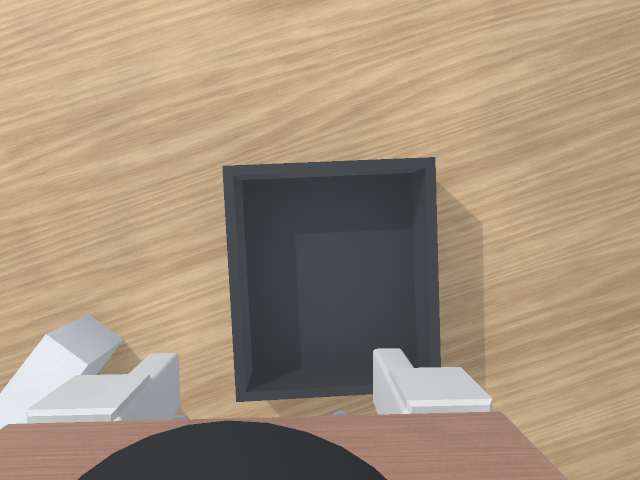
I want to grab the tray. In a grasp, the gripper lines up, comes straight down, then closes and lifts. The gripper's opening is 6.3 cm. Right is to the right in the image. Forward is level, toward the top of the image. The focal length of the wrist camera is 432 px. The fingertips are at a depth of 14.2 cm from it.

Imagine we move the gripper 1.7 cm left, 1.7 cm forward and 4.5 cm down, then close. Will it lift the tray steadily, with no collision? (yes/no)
yes

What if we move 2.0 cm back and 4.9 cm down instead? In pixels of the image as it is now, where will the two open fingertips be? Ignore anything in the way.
[213, 382] and [355, 378]

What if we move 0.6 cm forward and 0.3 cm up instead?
[177, 365] and [373, 361]

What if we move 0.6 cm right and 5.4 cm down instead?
[229, 333] and [367, 330]

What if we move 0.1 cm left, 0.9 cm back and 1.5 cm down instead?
[189, 387] and [362, 383]

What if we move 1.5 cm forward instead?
[179, 334] and [372, 330]

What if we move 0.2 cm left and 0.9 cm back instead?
[175, 405] and [366, 401]

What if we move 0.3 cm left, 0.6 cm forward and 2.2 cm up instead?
[146, 389] and [373, 384]
